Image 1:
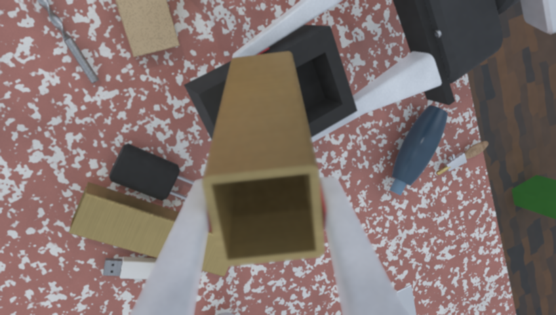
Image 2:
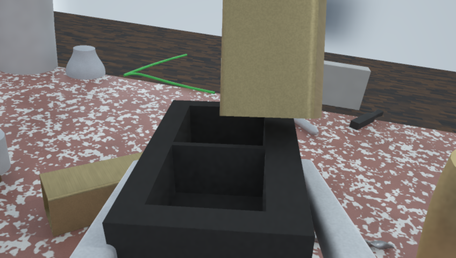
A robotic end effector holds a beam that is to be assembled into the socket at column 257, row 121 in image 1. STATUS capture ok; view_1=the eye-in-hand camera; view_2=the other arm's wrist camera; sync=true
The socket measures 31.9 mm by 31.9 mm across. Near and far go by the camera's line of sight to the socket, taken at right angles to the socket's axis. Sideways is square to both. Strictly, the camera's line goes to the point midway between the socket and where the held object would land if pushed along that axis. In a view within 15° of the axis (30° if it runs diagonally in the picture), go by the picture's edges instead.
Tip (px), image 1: (264, 84)
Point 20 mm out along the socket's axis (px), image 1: (272, 130)
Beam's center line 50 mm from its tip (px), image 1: (265, 124)
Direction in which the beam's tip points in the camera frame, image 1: [-0.02, -0.47, 0.88]
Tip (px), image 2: (273, 116)
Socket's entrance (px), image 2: (223, 123)
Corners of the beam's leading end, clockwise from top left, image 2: (217, 115), (244, 115), (321, 117), (313, 118)
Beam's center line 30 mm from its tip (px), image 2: (276, 28)
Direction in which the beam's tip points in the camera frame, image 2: [-0.03, 1.00, 0.06]
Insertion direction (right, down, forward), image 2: [0.00, 0.89, 0.46]
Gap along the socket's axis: 7.9 mm
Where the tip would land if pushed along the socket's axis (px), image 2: (272, 137)
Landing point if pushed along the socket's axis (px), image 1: (259, 82)

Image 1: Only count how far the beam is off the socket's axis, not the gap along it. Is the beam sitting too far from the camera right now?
No

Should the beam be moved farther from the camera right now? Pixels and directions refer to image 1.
Yes

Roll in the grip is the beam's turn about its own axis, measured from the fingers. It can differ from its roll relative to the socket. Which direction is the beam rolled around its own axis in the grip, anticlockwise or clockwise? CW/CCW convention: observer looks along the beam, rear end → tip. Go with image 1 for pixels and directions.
Anticlockwise

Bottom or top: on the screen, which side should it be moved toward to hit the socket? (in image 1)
bottom

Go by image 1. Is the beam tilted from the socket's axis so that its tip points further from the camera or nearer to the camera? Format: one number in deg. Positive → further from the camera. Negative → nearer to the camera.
+15

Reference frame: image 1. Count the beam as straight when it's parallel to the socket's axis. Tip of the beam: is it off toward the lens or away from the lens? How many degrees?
Away from the lens, 15°

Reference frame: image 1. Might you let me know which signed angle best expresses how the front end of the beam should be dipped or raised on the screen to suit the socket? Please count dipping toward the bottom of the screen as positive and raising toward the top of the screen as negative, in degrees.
+19°

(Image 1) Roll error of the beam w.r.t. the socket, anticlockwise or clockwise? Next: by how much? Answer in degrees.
Clockwise, 15°

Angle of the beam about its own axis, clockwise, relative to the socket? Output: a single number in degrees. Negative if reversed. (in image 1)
+15

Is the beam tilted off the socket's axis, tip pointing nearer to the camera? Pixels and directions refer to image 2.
Yes
